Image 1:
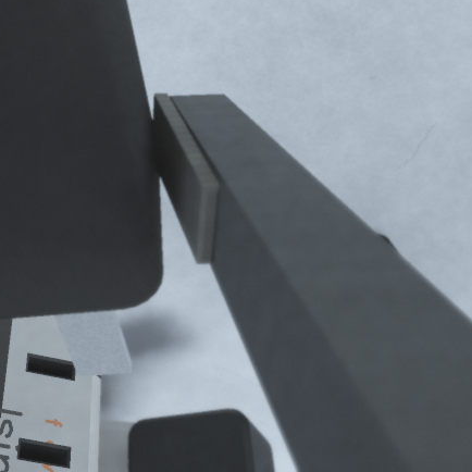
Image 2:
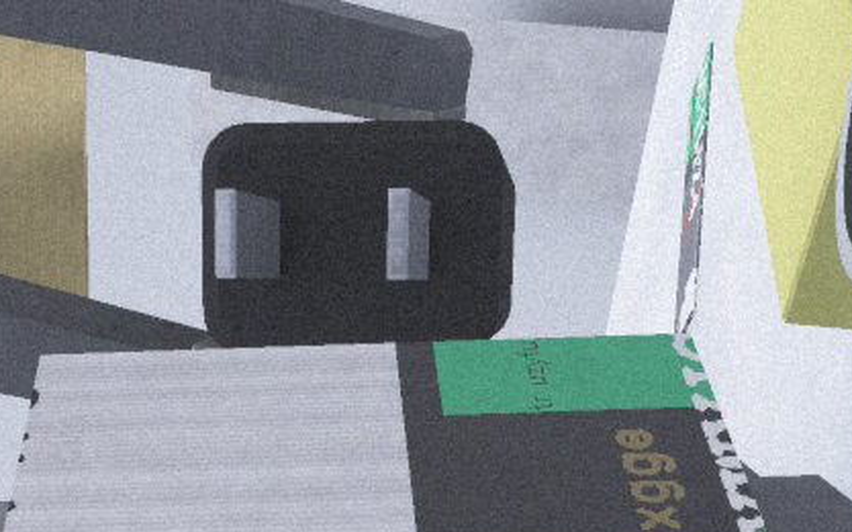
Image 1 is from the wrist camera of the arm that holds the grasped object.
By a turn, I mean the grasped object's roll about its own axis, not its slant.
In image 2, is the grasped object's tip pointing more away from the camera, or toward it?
toward

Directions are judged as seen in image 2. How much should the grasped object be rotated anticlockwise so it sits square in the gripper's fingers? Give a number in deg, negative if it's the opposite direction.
-8.3

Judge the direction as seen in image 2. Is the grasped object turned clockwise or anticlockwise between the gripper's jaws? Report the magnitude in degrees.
anticlockwise, 8.3°

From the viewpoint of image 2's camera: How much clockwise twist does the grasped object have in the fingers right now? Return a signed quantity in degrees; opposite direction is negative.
-8.3
